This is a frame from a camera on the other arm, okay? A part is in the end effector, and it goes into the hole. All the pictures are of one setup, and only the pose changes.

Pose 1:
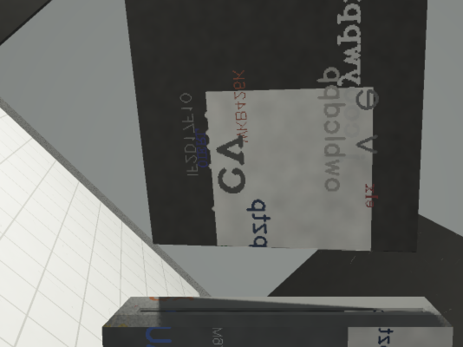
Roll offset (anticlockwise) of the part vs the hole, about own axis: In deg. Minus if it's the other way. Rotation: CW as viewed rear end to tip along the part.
-11
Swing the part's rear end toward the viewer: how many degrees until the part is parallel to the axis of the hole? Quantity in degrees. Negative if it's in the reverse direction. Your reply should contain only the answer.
-9
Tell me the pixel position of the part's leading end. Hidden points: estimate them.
(278, 247)
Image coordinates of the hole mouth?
(281, 309)
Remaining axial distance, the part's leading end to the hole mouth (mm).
10.9 mm

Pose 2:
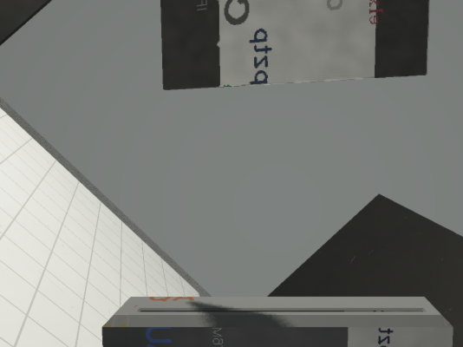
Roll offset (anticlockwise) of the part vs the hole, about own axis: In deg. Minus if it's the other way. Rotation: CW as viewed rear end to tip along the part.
-26
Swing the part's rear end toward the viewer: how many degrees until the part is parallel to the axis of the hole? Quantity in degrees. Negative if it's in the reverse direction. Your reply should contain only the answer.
0
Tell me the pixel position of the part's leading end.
(279, 83)
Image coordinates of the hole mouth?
(281, 309)
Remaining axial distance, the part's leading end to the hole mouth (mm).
43.0 mm

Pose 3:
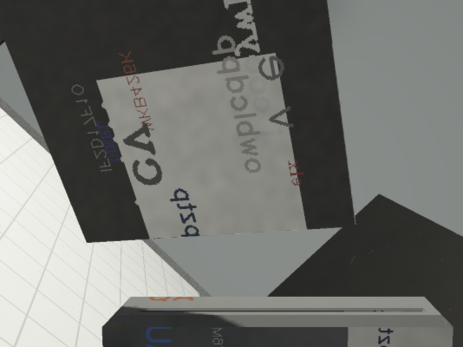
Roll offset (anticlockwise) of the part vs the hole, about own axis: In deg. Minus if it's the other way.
-13
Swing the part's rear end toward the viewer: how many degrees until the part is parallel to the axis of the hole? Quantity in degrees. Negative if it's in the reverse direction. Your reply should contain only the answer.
-19
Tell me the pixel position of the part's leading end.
(212, 234)
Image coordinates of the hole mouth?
(281, 309)
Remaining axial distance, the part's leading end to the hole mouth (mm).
14.7 mm

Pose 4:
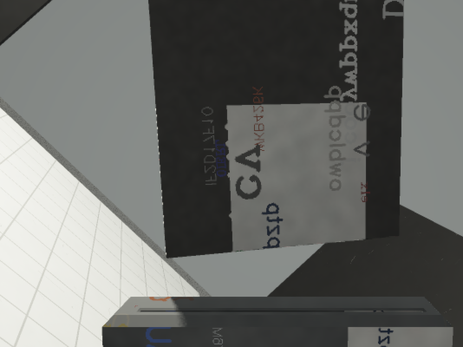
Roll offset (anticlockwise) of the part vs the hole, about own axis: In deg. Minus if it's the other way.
15
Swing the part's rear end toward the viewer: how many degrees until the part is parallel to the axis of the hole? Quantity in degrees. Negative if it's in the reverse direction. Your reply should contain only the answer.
-4
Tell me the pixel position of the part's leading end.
(289, 246)
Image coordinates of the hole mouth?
(281, 309)
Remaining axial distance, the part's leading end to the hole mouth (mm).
8.9 mm
